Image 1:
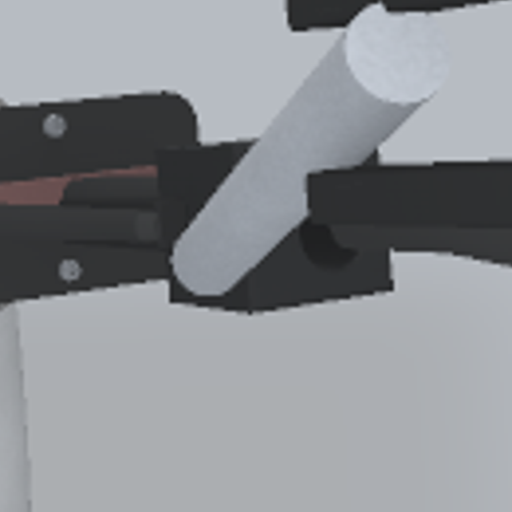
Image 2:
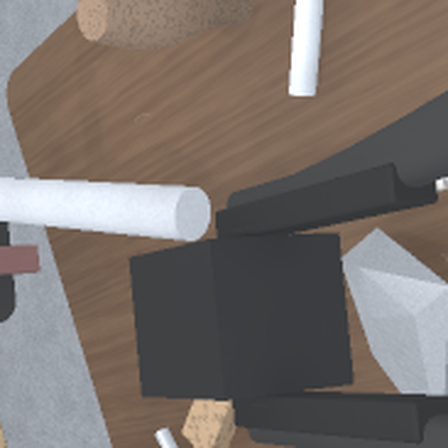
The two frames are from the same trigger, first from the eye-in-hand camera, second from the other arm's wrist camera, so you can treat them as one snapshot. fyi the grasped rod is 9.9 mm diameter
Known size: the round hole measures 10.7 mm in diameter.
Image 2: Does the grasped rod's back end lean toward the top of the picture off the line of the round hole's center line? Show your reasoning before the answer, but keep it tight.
Tip at (193, 214)
50 mm back along its center line: (23, 200)
If it were straight, that would be at (81, 245)
The difference has a component of 51.5 px toward the top of the picture
At about 4.44 px/mm, that's 51.5 / 4.44 = 11.6 mm
Its back end leans asin(11.6 / 50) = 13° that way, so its tip points toward the bottom of the picture
Answer: Yes

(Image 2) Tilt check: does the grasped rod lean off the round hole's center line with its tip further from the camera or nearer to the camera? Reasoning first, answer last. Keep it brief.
Tip at (193, 214)
50 mm back along its center line: (23, 200)
If it were straight, that would be at (81, 245)
The difference has a component of 55.3 px nearer to the camera
At about 4.05 px/mm, that's 55.3 / 4.05 = 13.7 mm
Its back end leans asin(13.7 / 50) = 16° that way, so its tip points further from the camera
Answer: Further

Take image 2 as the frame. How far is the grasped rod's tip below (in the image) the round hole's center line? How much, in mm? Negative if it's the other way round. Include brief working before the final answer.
Tip at (193, 214), round hole at (203, 333)
Gap along the axis ≈ 1.9 mm
Pushed straight in, it lands at (198, 212)
Its miss has a component of 120.3 px toward the top of the picture
Scale that way ≈ 5.53 px/mm
Offset = 120.3 / 5.53 = 21.8 mm
Answer: -21.8
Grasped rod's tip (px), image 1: (206, 261)
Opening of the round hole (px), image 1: (333, 232)
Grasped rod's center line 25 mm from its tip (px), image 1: (248, 215)
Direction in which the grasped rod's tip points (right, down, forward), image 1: [-0.13, 0.34, 0.93]
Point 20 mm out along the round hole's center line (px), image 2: (151, 337)
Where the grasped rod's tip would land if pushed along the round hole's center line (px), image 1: (200, 260)

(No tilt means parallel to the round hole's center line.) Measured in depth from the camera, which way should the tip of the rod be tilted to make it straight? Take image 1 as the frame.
Toward the camera

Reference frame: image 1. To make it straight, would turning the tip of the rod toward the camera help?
Yes
